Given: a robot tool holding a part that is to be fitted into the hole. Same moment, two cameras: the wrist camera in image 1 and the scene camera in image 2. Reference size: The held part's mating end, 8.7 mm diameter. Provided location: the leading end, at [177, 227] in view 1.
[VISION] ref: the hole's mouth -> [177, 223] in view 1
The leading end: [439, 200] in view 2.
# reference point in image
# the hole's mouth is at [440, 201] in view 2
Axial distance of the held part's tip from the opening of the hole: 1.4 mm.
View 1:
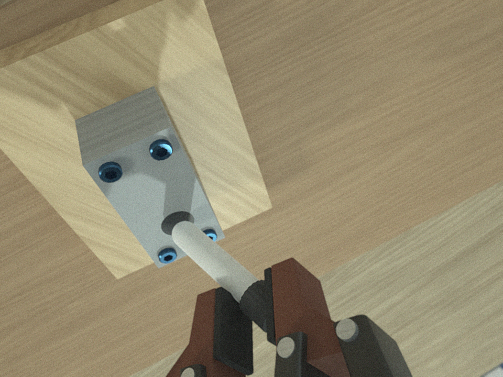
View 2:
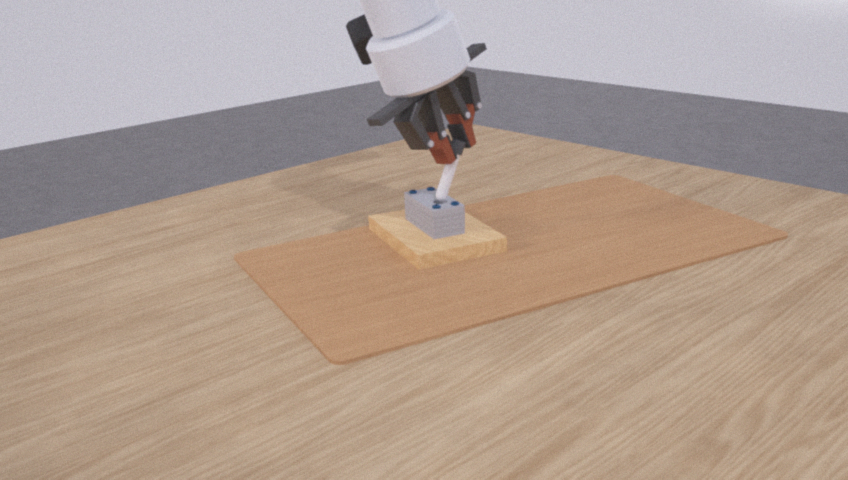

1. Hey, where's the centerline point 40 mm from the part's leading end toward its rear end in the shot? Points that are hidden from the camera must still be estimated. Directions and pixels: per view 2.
[455, 151]
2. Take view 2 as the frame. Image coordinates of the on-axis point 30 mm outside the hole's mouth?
[438, 164]
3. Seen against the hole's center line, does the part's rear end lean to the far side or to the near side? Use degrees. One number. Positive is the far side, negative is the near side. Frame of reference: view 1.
-2.2
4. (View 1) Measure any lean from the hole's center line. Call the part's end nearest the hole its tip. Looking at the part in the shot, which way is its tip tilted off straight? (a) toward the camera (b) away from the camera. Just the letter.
b
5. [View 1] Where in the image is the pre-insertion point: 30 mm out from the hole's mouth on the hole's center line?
[202, 294]
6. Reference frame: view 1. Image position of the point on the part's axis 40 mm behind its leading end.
[257, 298]
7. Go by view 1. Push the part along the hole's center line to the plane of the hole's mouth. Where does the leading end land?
[176, 224]
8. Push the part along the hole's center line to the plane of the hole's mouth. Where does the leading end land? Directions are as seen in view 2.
[439, 201]
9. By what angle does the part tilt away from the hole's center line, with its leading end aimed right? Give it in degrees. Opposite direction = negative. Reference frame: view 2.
-19.8
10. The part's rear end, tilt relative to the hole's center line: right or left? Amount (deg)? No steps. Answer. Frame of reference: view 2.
Right, 19.8°
